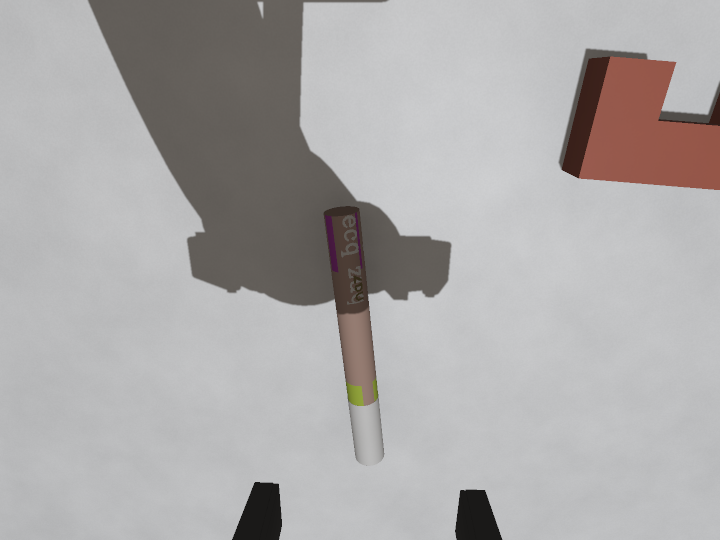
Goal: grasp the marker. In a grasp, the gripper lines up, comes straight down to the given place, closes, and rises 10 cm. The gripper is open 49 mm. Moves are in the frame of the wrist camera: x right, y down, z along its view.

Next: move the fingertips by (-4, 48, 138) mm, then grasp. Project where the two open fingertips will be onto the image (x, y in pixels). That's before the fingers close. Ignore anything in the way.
(314, 465) and (398, 467)

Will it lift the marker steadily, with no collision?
No.

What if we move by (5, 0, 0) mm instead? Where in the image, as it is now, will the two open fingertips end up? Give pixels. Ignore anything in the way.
(297, 504) and (474, 510)

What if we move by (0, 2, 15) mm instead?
(289, 485) and (446, 491)
